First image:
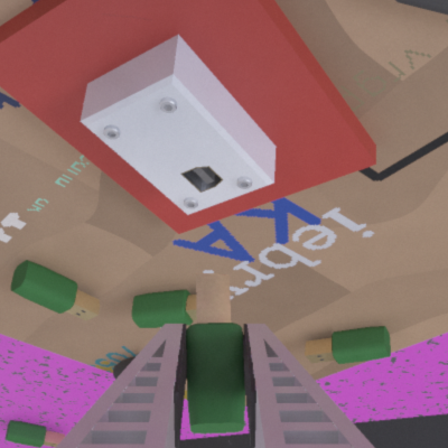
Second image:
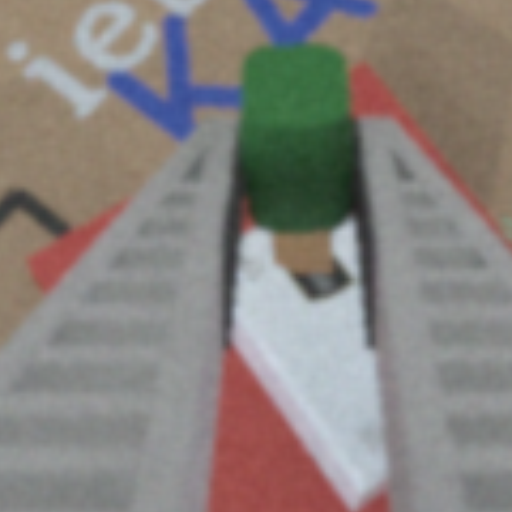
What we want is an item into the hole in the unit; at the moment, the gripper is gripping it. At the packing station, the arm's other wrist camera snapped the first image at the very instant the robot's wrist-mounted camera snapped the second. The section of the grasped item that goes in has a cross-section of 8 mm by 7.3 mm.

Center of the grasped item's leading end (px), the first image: (212, 280)
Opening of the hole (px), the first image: (203, 178)
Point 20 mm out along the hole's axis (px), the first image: (196, 243)
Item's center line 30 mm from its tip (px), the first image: (216, 411)
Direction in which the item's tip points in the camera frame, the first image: [-0.03, -0.95, 0.30]
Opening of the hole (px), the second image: (318, 273)
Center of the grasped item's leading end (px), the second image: (302, 245)
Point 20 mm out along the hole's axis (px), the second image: (330, 221)
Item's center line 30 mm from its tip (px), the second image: (295, 103)
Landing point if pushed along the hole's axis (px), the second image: (284, 339)
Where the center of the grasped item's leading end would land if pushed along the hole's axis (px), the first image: (223, 151)

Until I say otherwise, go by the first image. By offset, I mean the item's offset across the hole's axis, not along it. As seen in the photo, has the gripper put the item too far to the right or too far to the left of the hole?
It has put it too far to the right.

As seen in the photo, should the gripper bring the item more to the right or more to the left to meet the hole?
It should bring it more to the left.

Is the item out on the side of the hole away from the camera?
No

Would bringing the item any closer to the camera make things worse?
Yes

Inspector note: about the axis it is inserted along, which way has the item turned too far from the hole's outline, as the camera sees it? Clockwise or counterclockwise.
clockwise

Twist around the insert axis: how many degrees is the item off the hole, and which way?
35°, clockwise

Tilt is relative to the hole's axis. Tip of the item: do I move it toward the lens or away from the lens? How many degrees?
Away from the lens, 8°

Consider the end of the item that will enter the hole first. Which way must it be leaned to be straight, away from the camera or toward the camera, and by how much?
Away from the camera, 8°

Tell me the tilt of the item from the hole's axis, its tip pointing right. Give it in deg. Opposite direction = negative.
-6

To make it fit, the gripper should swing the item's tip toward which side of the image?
Right

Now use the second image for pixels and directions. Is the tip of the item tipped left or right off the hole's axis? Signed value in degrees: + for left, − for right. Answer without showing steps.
-7

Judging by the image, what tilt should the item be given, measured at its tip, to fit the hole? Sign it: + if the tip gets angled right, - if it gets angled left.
-7°

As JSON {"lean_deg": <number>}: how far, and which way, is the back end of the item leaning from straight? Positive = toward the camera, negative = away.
{"lean_deg": -7}

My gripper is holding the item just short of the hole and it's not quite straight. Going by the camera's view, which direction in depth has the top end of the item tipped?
Away from the camera
